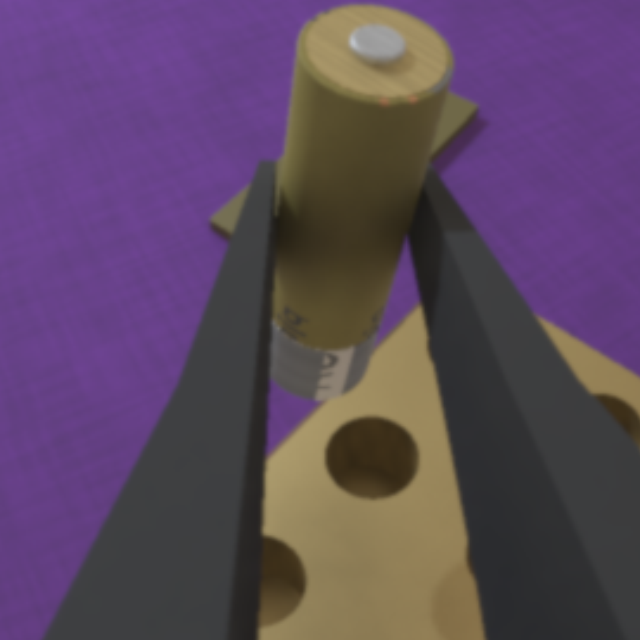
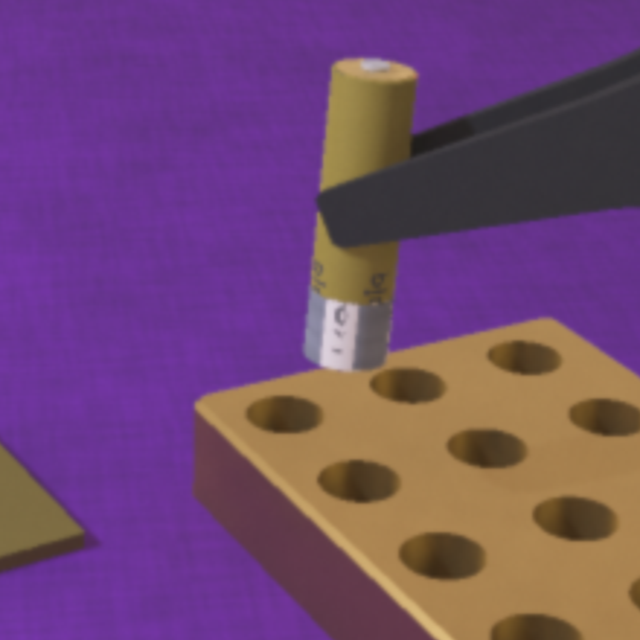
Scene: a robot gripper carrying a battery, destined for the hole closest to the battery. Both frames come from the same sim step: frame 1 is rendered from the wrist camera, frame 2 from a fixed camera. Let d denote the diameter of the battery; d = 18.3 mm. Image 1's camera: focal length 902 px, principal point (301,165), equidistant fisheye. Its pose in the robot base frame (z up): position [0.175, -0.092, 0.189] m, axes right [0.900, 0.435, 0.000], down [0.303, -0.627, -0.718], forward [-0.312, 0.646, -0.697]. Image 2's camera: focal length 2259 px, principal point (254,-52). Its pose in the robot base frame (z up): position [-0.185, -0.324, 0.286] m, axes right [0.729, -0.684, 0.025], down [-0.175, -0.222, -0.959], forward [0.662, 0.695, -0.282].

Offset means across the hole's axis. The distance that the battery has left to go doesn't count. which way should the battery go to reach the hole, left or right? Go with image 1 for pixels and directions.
right
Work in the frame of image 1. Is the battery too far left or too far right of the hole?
left
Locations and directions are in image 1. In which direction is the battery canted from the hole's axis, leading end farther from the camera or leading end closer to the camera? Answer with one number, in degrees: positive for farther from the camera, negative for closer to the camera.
1
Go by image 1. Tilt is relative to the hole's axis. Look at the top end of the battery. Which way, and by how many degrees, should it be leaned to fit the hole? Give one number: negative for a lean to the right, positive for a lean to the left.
+6°
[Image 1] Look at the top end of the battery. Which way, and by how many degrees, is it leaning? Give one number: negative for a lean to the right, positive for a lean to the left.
-6°
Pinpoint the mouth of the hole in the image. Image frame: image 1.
(372,456)
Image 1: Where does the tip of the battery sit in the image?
(315,354)
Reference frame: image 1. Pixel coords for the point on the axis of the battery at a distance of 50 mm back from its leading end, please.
(358,141)
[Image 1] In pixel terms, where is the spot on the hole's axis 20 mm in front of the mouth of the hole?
(379,406)
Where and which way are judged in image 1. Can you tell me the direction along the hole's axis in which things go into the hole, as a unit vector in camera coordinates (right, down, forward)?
[0.00, 0.72, 0.70]
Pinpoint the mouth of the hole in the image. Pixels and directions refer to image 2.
(359,481)
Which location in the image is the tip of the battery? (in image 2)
(345,356)
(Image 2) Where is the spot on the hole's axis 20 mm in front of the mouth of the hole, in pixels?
(363,401)
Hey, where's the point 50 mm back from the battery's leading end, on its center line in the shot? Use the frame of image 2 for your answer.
(368,136)
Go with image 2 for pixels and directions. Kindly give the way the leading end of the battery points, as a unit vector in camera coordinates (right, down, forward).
[-0.09, 0.98, 0.20]
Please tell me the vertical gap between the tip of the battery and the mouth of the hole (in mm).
37 mm
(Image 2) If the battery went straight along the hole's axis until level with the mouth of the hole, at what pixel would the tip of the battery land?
(339,505)
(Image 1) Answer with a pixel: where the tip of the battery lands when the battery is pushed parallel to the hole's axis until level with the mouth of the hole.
(312,454)
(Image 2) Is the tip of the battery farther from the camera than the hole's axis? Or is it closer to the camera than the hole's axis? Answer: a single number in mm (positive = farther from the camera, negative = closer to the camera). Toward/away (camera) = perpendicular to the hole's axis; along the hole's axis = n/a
-11
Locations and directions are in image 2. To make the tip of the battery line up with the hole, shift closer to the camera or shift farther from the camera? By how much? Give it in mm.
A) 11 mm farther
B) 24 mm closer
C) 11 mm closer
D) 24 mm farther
A
